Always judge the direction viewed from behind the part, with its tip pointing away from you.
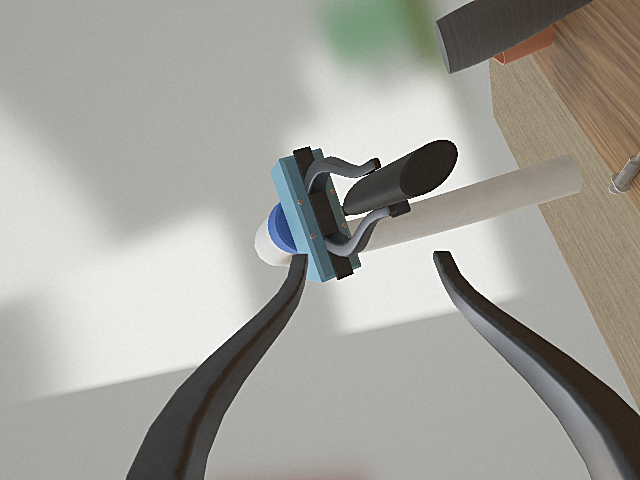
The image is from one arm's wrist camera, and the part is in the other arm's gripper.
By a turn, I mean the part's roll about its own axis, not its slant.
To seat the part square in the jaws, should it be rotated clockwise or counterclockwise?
counterclockwise

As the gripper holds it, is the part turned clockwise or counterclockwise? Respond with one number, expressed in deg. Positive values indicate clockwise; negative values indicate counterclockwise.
18.3
